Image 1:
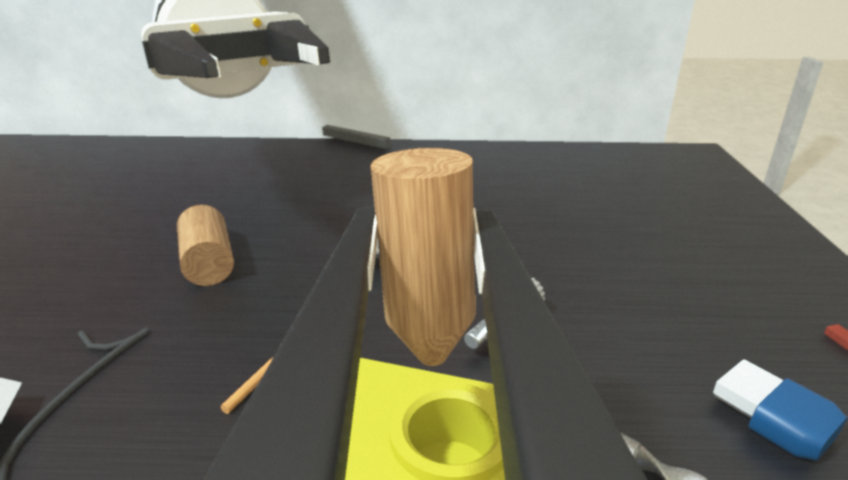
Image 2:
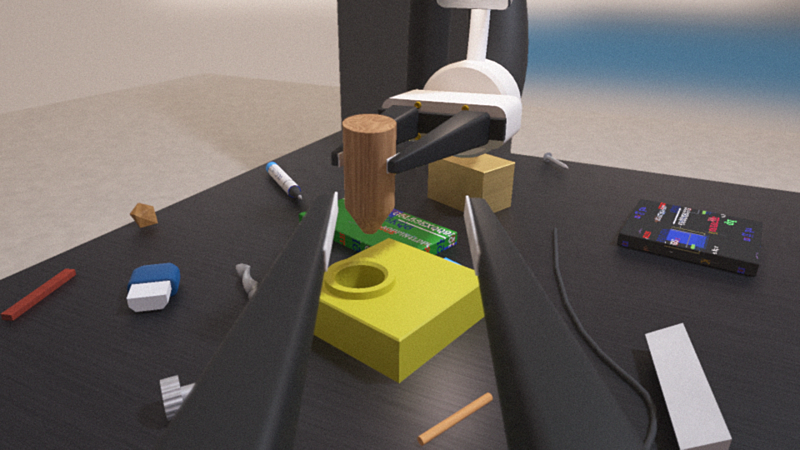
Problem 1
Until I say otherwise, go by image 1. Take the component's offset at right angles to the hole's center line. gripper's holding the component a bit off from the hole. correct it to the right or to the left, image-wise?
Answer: to the right
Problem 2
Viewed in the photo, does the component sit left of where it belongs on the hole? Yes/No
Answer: Yes
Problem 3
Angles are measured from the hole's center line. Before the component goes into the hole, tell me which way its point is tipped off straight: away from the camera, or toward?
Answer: Toward
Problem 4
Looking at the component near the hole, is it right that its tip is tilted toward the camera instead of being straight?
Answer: Yes
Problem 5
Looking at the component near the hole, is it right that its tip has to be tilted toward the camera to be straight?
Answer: No
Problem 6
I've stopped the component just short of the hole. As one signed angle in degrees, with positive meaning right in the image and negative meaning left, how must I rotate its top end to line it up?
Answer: 3.7°
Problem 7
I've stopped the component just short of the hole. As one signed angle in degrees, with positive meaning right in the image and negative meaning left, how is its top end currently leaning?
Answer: -3.7°
